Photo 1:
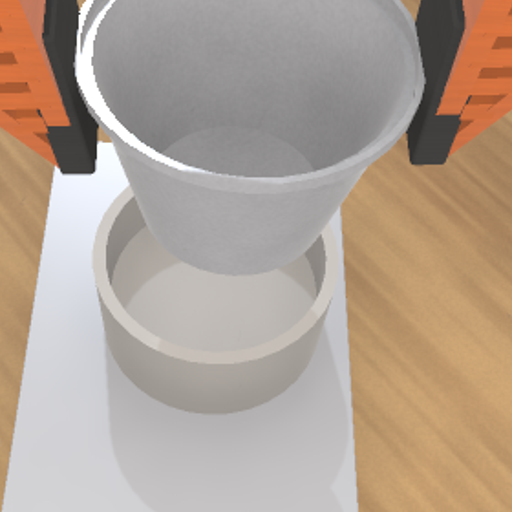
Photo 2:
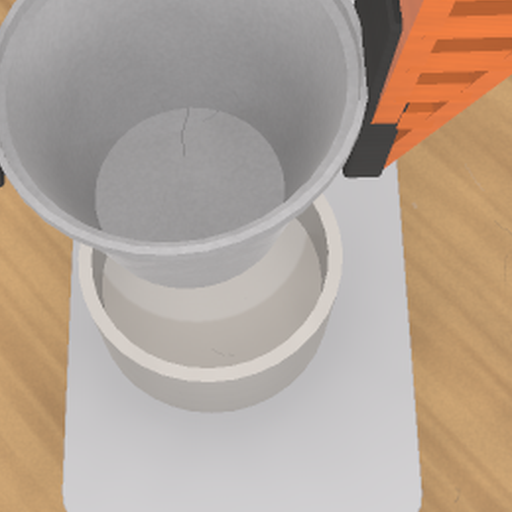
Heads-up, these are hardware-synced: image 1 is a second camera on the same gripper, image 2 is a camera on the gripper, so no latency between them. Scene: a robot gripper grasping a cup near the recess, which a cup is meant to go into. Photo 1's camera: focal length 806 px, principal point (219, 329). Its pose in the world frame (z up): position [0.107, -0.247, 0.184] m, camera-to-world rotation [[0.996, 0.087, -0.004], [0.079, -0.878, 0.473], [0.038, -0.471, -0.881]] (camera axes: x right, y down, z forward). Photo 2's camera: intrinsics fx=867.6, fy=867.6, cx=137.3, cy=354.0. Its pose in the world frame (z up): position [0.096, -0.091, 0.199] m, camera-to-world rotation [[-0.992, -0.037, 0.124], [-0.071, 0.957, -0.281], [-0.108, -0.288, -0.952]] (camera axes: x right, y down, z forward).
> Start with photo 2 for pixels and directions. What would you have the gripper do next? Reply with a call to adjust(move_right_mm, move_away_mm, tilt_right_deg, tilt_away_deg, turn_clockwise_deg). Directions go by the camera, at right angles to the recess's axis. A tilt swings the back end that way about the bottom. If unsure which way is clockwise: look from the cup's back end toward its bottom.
adjust(2.4, -2.1, 1, 1, 0)
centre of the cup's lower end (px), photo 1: (234, 196)
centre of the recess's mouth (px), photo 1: (216, 253)
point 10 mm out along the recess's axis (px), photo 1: (218, 224)
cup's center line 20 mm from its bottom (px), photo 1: (242, 116)
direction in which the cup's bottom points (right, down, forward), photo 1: [-0.05, 0.48, 0.87]
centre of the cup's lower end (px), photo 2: (189, 194)
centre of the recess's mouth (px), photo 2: (208, 254)
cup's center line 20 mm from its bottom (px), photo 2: (179, 132)
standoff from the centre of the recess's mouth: 21.2 mm
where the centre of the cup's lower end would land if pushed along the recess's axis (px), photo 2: (194, 246)
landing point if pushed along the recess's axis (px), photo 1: (228, 261)
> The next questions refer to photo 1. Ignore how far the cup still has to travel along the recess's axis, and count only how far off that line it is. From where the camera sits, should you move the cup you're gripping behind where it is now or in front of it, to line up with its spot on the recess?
Behind
